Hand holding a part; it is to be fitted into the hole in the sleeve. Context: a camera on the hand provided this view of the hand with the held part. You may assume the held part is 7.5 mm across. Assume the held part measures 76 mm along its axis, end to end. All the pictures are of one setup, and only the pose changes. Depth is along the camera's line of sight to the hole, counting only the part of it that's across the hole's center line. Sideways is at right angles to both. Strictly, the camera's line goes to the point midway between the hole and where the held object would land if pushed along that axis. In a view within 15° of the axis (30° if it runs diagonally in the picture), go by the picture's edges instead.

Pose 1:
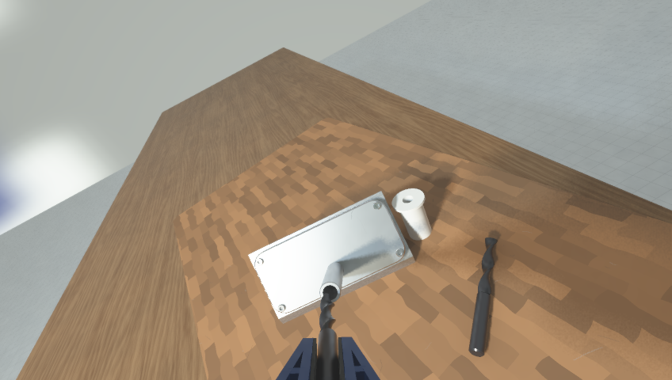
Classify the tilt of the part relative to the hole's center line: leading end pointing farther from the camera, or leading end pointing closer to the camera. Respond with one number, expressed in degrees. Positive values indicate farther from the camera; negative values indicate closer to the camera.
0
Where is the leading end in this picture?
(327, 299)
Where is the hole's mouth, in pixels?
(330, 292)
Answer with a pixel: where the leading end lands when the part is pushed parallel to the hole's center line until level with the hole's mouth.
(327, 298)
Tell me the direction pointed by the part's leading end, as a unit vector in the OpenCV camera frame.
[-0.03, -0.03, 1.00]

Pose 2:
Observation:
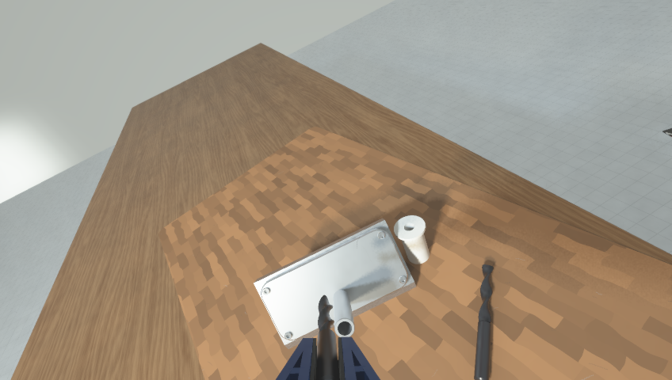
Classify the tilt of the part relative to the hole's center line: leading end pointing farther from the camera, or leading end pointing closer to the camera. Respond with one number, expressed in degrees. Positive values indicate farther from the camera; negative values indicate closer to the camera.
1
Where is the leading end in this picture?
(325, 301)
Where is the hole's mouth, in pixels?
(344, 328)
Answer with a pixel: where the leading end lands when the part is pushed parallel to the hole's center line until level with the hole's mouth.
(325, 296)
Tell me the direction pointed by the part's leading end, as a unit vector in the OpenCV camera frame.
[-0.04, -0.01, 1.00]

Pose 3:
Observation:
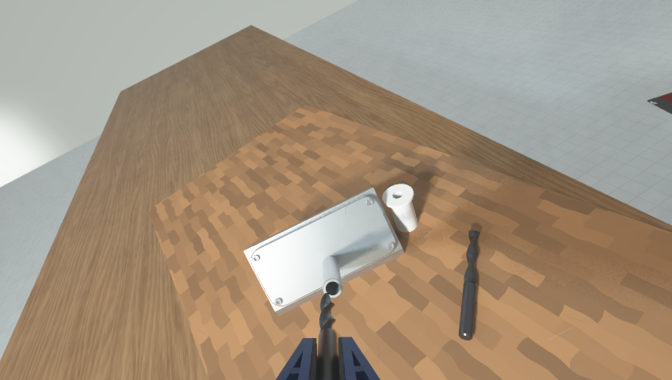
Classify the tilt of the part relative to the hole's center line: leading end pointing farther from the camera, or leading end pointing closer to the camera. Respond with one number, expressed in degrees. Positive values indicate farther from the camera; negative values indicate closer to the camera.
2
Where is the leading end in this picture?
(327, 299)
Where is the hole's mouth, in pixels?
(332, 288)
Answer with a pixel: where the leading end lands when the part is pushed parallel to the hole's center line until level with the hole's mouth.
(327, 291)
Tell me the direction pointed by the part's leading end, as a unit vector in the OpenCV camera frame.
[-0.03, -0.03, 1.00]

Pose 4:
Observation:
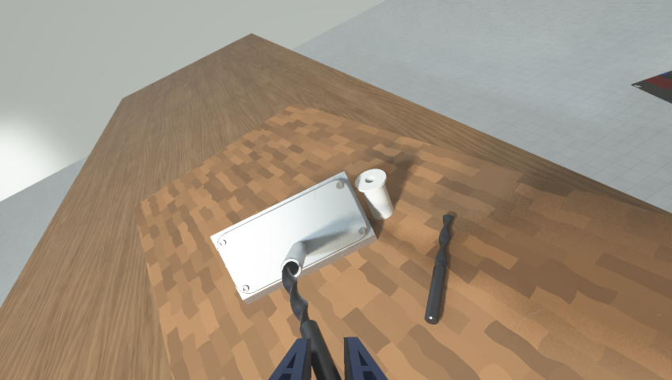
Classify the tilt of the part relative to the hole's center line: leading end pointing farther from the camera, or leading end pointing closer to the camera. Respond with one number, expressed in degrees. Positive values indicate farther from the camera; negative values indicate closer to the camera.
-9
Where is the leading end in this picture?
(286, 271)
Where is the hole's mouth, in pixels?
(291, 268)
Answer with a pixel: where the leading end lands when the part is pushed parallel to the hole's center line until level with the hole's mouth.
(288, 266)
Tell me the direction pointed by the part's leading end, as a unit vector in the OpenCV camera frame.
[-0.34, -0.31, 0.89]

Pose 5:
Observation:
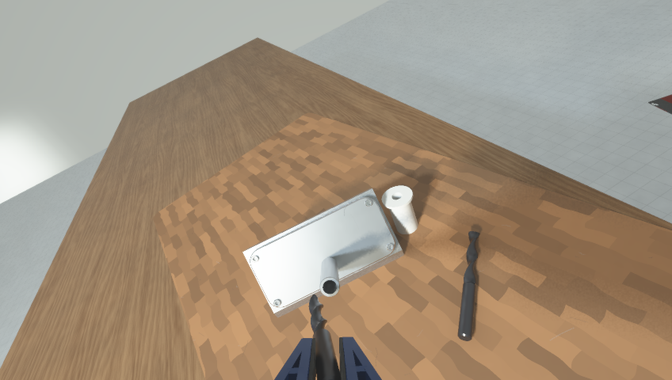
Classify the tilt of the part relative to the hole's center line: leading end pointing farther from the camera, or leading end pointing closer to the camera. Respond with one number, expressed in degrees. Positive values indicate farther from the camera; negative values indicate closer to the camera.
1
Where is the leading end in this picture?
(315, 301)
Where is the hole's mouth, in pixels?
(329, 287)
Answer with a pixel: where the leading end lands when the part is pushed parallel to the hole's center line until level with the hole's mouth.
(316, 293)
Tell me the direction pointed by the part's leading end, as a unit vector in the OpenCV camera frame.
[-0.12, -0.01, 0.99]
